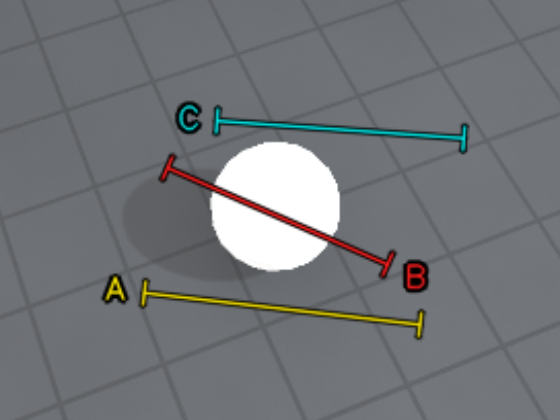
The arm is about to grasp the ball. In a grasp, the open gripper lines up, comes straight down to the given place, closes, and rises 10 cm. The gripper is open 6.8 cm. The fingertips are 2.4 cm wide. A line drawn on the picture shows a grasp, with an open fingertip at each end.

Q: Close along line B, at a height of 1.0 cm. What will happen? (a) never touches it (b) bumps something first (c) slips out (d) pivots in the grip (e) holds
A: e
